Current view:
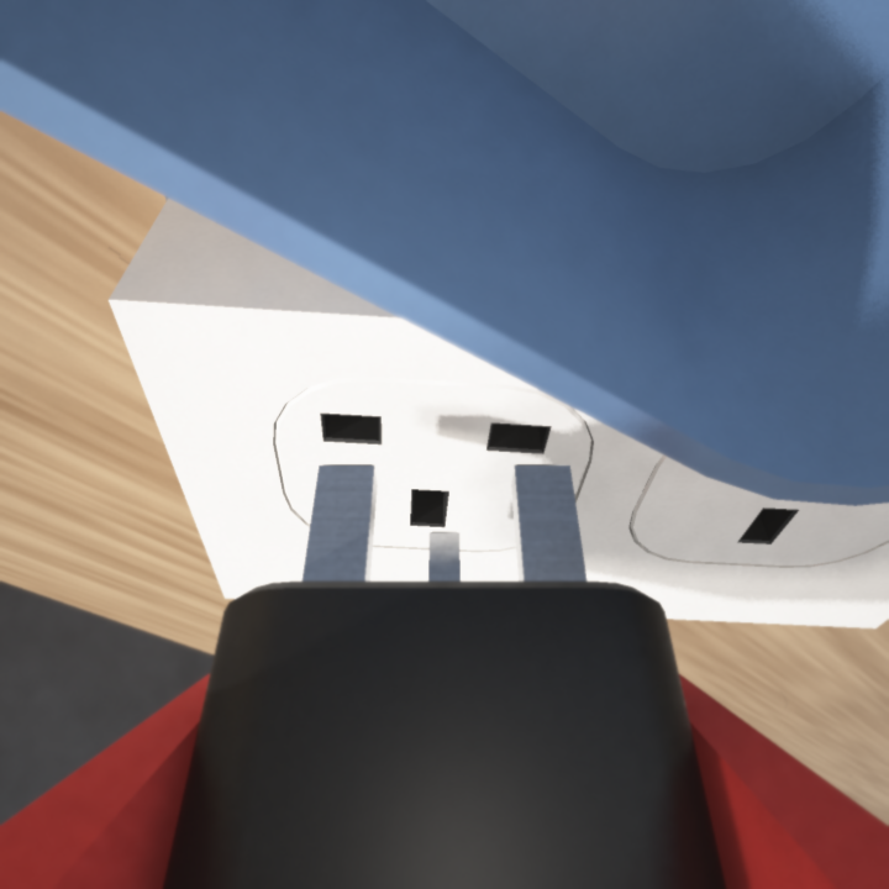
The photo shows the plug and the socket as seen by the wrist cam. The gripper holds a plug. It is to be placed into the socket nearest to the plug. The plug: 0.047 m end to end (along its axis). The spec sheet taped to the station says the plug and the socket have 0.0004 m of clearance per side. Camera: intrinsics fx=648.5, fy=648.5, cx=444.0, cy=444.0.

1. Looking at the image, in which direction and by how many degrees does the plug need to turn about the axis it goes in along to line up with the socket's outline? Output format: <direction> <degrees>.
clockwise 4
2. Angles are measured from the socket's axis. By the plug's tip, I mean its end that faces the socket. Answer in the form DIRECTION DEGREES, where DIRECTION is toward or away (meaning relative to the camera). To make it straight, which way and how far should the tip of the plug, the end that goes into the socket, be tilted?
away 3
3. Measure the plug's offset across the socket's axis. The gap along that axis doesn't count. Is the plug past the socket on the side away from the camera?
No
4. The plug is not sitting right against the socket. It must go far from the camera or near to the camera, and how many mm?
Far from the camera, by 5.1 mm.
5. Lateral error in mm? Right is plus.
1.9 mm
